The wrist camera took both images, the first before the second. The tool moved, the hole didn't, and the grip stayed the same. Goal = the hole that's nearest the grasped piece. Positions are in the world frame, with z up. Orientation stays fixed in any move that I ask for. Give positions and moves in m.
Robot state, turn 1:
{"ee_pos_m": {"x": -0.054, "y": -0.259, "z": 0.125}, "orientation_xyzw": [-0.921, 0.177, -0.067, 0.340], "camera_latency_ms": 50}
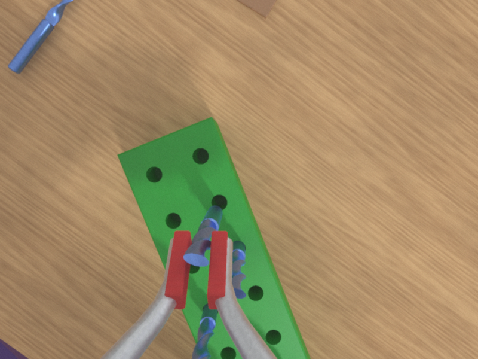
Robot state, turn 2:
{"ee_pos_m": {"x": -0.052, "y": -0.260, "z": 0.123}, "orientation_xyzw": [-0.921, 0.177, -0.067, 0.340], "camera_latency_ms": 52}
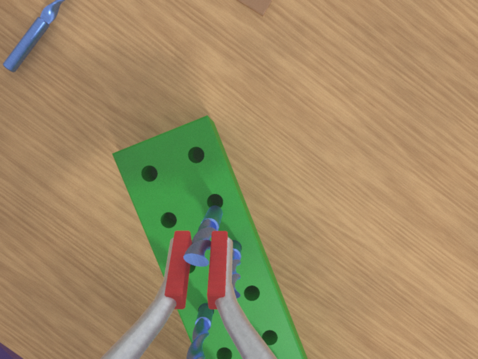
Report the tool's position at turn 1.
{"x": -0.054, "y": -0.259, "z": 0.125}
